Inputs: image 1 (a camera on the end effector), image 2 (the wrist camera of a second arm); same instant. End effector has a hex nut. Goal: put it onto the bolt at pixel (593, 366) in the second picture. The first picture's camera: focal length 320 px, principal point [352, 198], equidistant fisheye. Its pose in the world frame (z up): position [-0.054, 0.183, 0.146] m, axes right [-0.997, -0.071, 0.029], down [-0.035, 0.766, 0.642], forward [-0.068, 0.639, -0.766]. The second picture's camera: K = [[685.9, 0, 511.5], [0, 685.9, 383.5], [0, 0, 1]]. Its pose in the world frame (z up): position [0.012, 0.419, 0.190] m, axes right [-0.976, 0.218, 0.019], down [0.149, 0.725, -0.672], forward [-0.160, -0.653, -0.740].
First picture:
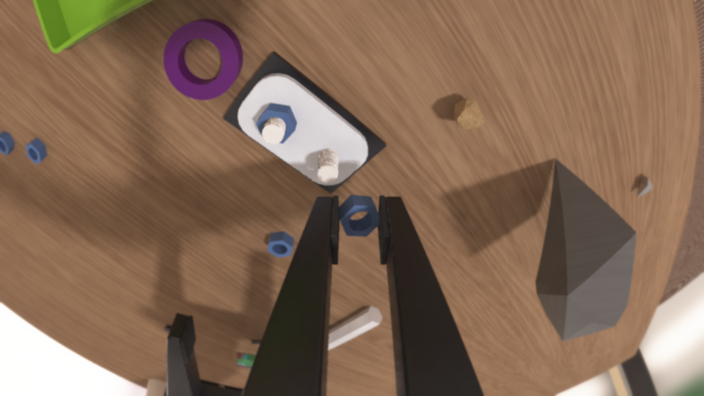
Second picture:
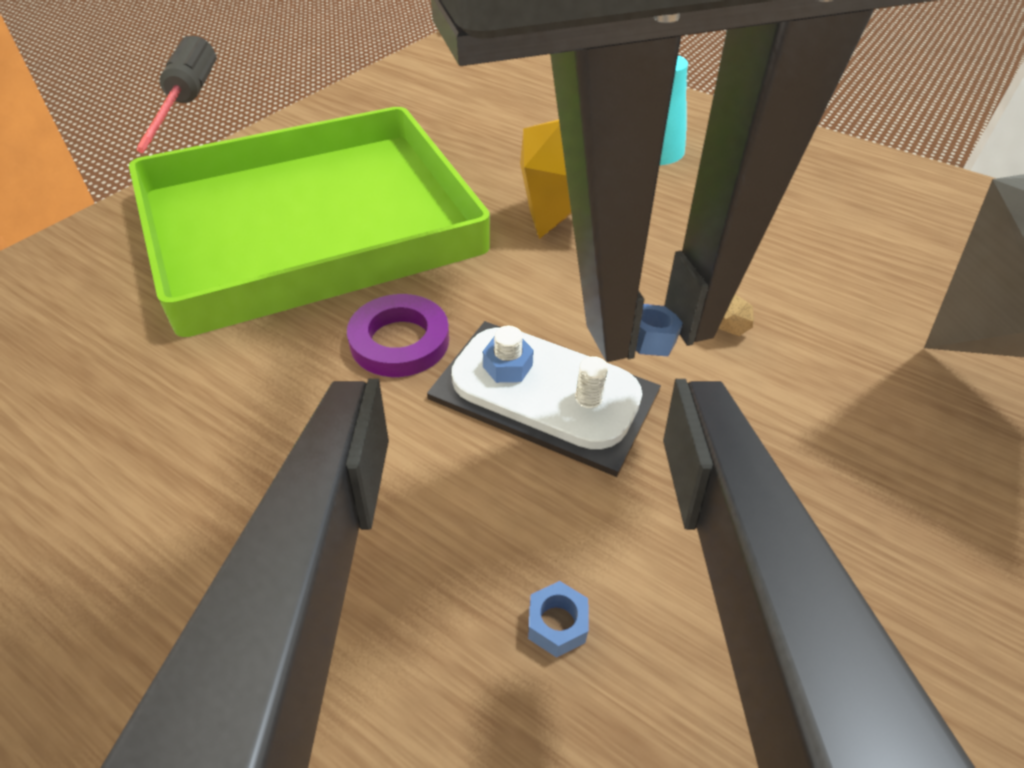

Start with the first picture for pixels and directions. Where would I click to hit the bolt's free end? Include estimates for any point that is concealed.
[327, 174]
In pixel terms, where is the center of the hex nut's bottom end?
[356, 210]
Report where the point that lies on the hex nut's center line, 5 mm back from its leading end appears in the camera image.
[359, 216]
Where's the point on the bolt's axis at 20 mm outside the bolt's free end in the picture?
[326, 202]
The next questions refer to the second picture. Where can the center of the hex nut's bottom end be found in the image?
[647, 340]
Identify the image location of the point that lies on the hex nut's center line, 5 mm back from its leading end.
[652, 327]
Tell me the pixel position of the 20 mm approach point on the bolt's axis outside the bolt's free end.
[600, 322]
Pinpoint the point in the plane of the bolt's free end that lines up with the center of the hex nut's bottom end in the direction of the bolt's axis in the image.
[639, 375]
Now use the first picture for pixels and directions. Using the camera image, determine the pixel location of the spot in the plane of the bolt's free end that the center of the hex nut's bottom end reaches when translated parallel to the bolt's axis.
[355, 188]
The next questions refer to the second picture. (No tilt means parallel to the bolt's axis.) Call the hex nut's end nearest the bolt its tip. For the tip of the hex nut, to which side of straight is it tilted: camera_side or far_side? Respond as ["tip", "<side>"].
["tip", "camera_side"]
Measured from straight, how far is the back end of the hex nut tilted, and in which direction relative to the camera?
11°, away from the camera
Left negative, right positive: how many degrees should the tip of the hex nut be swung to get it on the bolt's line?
5°
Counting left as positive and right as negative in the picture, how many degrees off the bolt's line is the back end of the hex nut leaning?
-5°
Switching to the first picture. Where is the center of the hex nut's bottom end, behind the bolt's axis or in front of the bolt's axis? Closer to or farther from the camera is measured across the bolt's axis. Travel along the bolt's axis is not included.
behind
